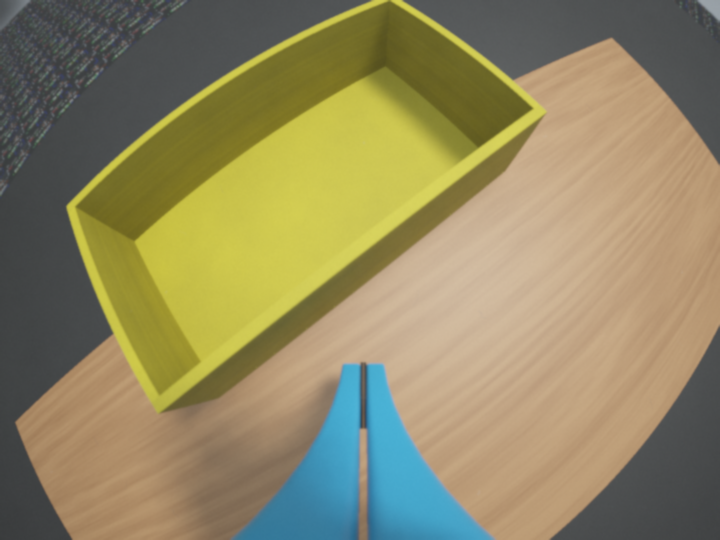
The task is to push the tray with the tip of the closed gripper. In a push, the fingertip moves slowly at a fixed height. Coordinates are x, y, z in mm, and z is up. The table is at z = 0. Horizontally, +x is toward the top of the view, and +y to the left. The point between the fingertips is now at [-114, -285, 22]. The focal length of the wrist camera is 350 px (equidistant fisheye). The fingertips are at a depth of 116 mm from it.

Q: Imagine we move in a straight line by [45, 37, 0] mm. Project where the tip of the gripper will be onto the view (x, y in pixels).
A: [263, 251]

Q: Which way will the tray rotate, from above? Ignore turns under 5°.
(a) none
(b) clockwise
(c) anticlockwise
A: b

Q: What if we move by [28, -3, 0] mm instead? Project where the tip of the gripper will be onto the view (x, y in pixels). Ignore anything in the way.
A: [370, 296]
